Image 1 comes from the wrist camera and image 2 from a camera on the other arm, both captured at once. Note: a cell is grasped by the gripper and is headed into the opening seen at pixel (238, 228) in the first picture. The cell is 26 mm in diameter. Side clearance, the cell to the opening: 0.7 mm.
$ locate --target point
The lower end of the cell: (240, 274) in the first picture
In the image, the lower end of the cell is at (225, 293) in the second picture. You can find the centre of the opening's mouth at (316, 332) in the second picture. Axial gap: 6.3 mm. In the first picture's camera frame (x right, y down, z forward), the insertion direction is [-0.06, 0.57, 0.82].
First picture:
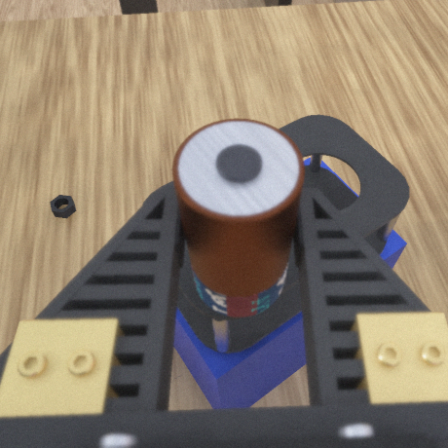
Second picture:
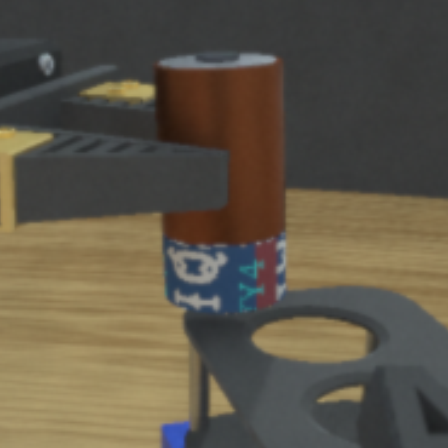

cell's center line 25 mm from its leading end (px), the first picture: (239, 230)
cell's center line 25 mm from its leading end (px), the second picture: (222, 179)
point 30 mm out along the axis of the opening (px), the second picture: (321, 194)
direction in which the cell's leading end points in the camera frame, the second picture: [0.05, 0.89, 0.45]
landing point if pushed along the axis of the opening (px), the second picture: (225, 320)
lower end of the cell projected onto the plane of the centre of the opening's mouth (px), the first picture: (240, 284)
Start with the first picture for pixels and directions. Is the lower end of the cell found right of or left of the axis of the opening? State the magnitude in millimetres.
0.4 mm right
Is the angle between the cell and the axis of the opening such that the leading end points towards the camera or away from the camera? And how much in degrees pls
2 deg away
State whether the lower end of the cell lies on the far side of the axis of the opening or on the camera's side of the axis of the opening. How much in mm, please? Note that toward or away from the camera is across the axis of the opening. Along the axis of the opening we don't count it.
20.0 mm to the camera's side
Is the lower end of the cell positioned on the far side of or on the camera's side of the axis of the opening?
camera's side
